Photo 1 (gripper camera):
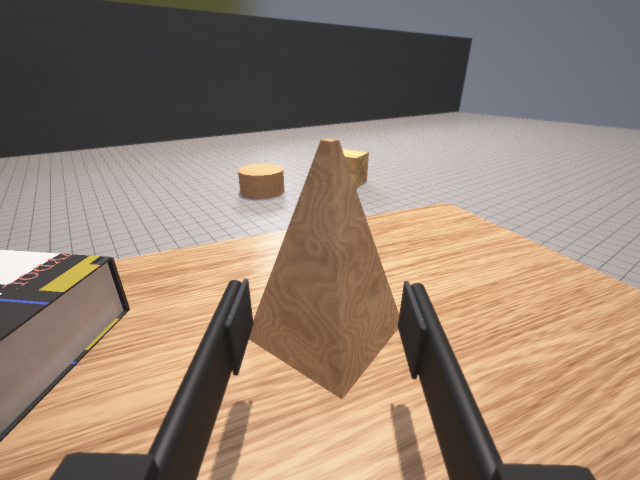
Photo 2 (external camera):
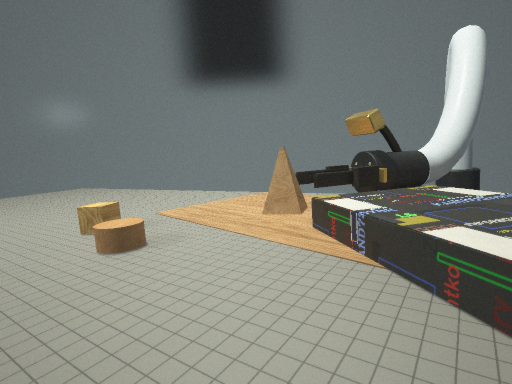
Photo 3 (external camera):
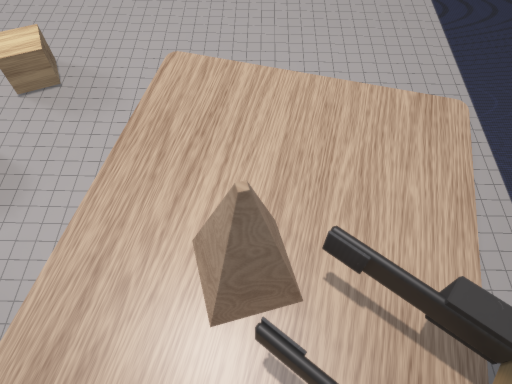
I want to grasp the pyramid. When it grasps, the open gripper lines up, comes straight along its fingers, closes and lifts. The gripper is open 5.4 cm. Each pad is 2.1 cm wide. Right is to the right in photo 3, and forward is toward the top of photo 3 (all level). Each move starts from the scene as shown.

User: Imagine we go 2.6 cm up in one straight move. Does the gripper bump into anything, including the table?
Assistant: No.

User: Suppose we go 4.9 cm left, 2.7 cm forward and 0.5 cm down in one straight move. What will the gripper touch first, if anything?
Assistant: The pyramid

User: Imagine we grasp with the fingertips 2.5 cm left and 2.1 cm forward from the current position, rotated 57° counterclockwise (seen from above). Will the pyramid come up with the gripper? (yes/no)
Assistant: yes

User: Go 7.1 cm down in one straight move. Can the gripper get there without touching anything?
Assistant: No

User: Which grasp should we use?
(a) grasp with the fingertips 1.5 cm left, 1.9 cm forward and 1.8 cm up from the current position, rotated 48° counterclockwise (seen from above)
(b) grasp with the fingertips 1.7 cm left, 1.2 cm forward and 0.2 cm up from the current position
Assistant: (a)

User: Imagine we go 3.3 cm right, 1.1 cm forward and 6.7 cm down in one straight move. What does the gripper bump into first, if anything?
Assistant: The table
